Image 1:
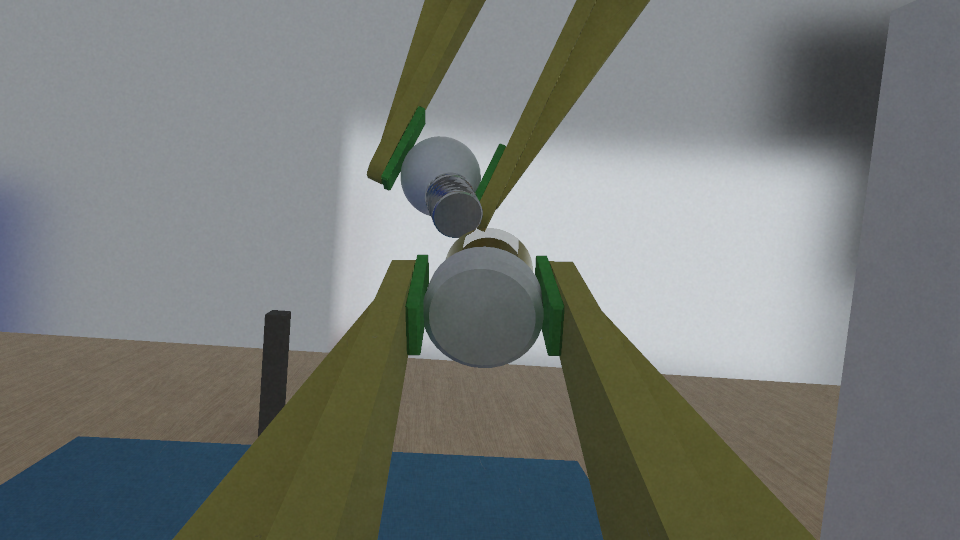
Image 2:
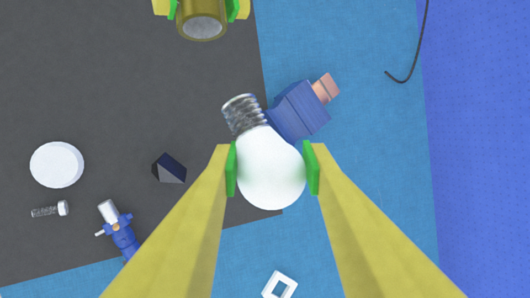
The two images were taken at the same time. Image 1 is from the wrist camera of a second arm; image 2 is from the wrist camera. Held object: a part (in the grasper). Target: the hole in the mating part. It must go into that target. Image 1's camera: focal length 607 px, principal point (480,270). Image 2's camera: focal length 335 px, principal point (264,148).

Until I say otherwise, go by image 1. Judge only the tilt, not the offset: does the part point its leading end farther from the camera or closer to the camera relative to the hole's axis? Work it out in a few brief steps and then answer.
Leading end at (457,215)
30 mm back along its center line: (440,176)
If it were straight, that would be at (467,188)
The difference has a component of 6.3 px closer to the camera
At about 3.17 px/mm, that's 6.3 / 3.17 = 2.0 mm
Its back end leans asin(2.0 / 30) = 4° that way, so its leading end points farther from the camera
=> farther
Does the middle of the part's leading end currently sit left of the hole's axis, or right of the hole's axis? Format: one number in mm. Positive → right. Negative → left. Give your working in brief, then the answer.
Leading end at (457,215), hole at (488,270)
Gap along the axis ≈ 31.3 mm
Pushed straight in, it lands at (443,256)
Its miss has a component of 46.5 px left
Scale that way ≈ 4.61 px/mm
Offset = 46.5 / 4.61 = 10.1 mm
=> -10.1
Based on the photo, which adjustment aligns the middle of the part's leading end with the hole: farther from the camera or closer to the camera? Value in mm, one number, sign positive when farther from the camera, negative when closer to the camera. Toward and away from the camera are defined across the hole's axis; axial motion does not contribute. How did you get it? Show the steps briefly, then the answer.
Image 1: leading end at (457,215), hole at (488,270)
Image 2: leading end at (237,102), hole at (202,28)
Let g be the gap along the axis, d the offset away from image 1's camera, and s the offset to the right in image 1
s ≈ -10.1 mm
In image 1 it looks 13.2 mm out along the axis: 0.37 g - 0.92 d - 0.1 s = 13.2
In image 2 it looks 26.3 mm out along the axis: 0.84 g + 0.54 d - 0.03 s = 26.3
Solving: g = 31.4 mm, d = -0.6 mm
=> 0.6
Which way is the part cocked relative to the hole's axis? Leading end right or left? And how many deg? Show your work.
Leading end at (457,215)
30 mm back along its center line: (440,176)
If it were straight, that would be at (467,188)
The difference has a component of 28.3 px left
At about 3.25 px/mm, that's 28.3 / 3.25 = 8.7 mm
Its back end leans asin(8.7 / 30) = 17° that way, so its leading end points right
=> right, 17°
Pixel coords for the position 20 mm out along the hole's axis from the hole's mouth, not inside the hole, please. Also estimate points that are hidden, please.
(492,240)
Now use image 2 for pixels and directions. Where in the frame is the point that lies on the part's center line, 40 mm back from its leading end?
(284,201)
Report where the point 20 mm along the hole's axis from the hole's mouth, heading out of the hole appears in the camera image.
(207,76)
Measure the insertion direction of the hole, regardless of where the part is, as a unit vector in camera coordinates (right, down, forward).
[-0.13, -0.97, 0.21]
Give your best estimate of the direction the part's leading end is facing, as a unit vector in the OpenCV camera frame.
[-0.42, -0.89, 0.20]
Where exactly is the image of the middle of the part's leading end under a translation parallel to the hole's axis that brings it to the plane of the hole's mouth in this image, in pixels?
(228,26)
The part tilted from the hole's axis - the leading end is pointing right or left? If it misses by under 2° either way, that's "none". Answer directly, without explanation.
left
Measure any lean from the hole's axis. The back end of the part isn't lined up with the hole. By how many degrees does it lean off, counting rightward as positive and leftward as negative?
+17°
